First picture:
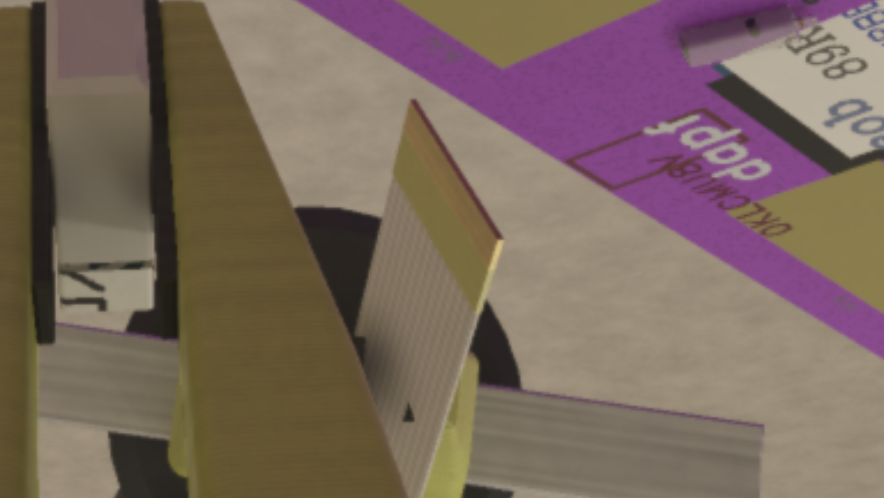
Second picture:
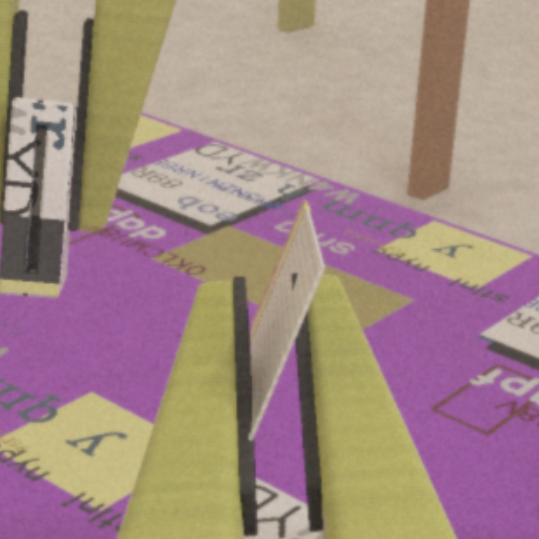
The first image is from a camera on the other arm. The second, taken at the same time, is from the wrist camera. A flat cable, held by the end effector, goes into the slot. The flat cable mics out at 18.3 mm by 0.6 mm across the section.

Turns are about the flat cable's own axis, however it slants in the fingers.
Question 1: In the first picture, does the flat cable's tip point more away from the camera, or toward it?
toward
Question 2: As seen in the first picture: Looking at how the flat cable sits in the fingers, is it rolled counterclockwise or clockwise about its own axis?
counterclockwise
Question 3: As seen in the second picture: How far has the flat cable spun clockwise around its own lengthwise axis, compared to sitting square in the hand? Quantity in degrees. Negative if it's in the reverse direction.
25.8
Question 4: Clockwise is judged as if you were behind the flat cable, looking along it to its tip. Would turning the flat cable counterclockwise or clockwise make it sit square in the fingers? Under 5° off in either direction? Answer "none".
counterclockwise
